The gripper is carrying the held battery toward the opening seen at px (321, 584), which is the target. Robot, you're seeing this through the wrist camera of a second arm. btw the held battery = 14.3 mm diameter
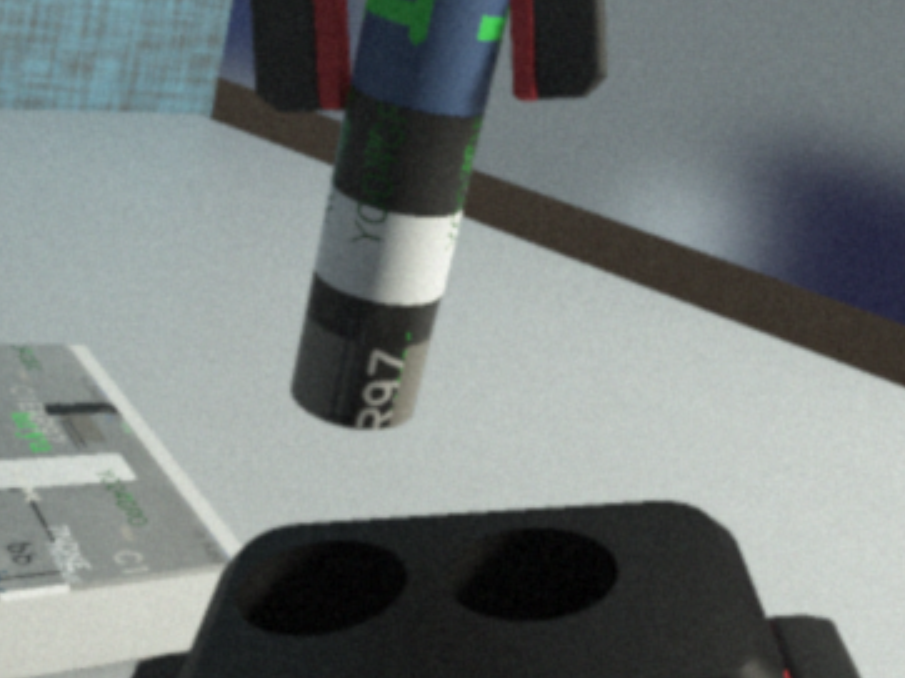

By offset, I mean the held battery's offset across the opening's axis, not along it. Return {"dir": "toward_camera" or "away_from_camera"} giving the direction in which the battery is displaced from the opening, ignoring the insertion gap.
{"dir": "away_from_camera"}

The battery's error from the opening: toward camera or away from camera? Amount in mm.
Away from camera, 20.4 mm.

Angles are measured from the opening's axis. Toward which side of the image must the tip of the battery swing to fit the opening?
Right

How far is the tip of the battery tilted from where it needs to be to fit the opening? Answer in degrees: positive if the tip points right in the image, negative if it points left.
-17°

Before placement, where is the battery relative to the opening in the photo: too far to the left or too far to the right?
It's too far to the right.

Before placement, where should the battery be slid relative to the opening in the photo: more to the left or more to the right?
It should be slid more to the left.

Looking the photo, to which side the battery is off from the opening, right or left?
Right

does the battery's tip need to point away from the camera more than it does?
no
